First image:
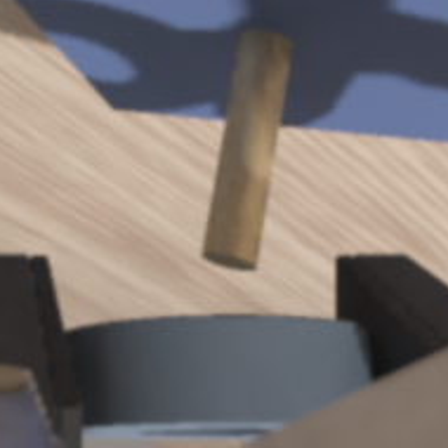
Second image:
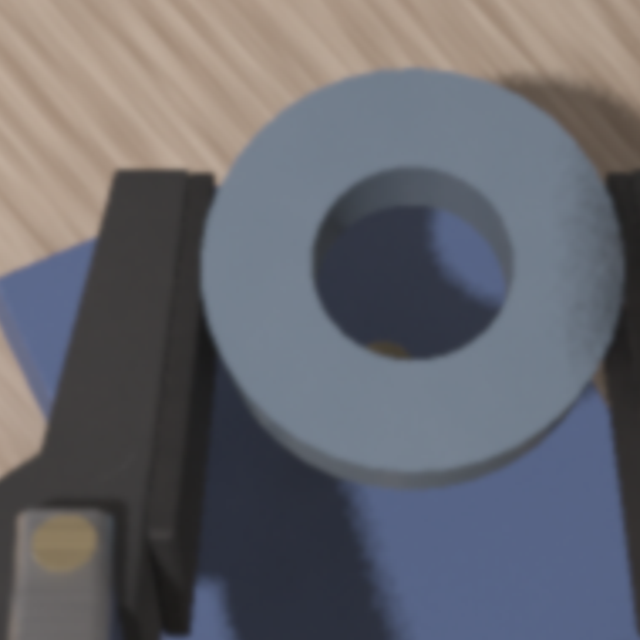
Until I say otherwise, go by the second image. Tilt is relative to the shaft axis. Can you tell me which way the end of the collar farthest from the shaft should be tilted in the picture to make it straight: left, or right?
Right
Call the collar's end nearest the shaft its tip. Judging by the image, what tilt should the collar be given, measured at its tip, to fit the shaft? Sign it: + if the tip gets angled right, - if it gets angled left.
-16°
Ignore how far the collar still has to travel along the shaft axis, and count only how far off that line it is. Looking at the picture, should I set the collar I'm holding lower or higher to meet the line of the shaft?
lower
